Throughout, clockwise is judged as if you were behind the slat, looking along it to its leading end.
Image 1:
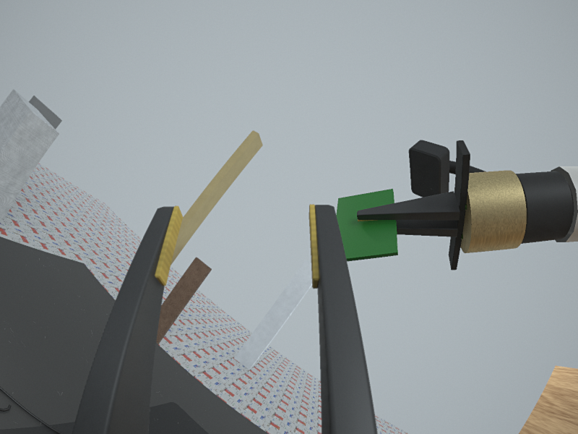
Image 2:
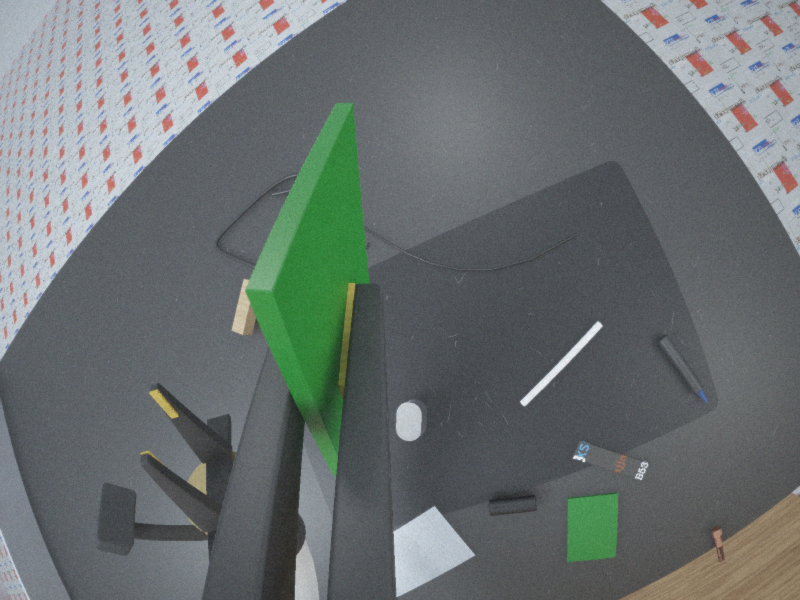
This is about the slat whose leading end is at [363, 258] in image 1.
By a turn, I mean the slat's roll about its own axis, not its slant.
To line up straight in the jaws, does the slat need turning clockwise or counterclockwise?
Counterclockwise

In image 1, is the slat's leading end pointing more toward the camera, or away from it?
Toward
